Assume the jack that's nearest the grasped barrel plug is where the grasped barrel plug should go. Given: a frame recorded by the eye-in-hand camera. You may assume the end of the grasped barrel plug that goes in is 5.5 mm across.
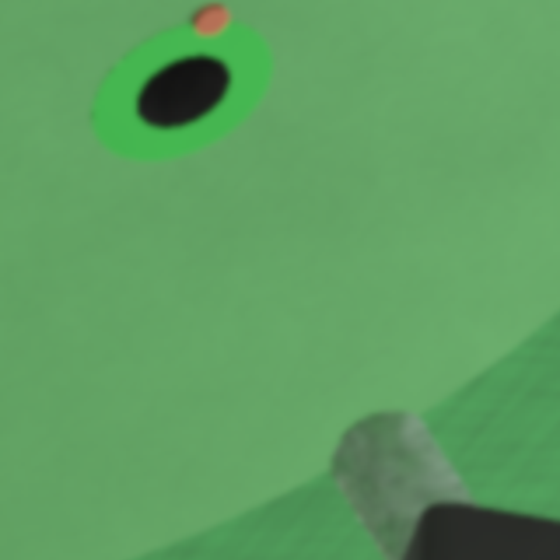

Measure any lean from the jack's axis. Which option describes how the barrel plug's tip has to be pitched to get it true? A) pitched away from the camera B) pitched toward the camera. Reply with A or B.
B
